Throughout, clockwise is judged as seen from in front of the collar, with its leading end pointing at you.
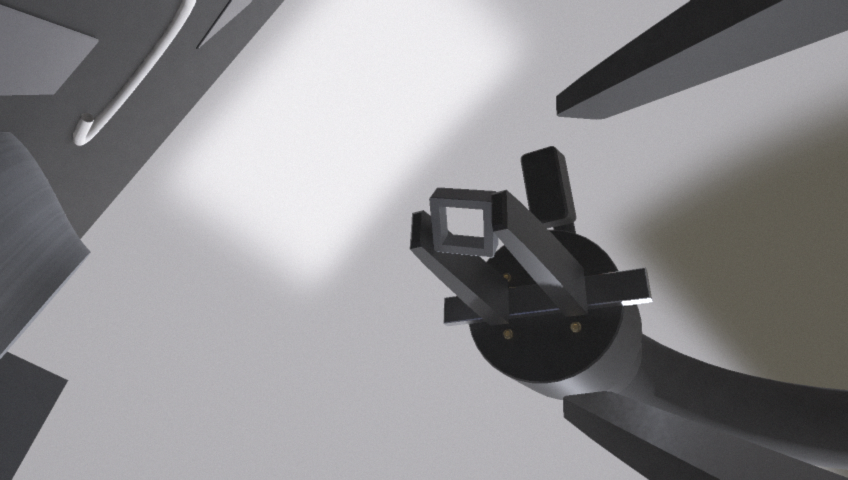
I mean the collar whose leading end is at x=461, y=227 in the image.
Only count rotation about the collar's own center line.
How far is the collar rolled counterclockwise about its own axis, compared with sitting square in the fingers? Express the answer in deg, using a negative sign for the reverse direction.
-19
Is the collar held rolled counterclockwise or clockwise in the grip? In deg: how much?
Clockwise, 19°
